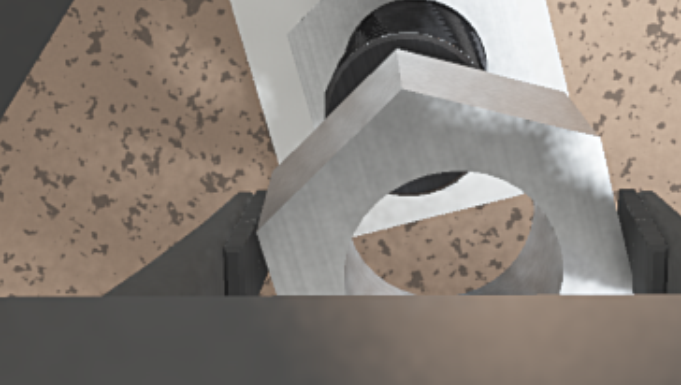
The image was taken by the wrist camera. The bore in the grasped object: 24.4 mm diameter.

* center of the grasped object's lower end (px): [441, 209]
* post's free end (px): [408, 117]
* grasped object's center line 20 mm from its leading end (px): [454, 274]
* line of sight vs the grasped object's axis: 21°
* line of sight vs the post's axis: 14°
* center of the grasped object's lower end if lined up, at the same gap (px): [405, 134]
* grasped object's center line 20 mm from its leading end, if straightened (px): [440, 268]
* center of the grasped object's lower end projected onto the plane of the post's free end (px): [441, 188]
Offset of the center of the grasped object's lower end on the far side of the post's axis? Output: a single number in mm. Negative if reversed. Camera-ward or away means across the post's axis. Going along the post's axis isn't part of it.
10
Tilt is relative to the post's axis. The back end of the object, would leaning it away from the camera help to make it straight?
No
